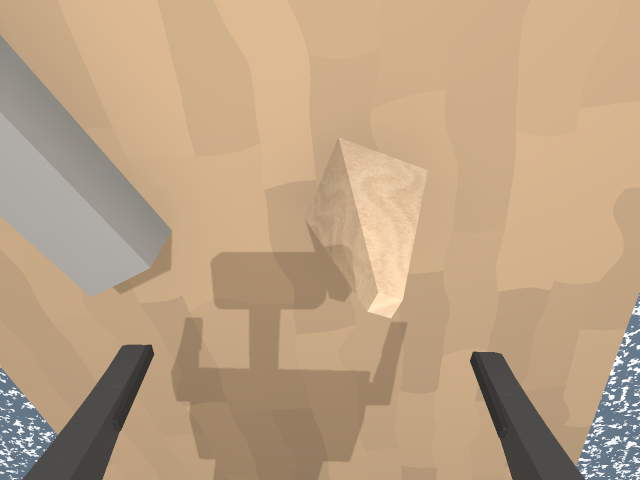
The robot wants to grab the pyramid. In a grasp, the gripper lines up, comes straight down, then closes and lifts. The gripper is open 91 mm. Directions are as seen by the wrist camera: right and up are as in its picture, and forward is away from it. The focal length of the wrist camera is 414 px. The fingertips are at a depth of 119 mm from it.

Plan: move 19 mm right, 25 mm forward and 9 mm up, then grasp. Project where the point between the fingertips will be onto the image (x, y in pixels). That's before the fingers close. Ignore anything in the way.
(368, 306)

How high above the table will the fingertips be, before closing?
44 mm

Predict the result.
The fingers miss it, and close on air.

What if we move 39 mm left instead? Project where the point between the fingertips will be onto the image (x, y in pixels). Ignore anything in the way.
(176, 352)

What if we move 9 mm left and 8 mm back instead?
(277, 360)

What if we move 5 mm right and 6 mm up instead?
(330, 331)

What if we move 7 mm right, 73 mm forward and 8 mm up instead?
(331, 293)
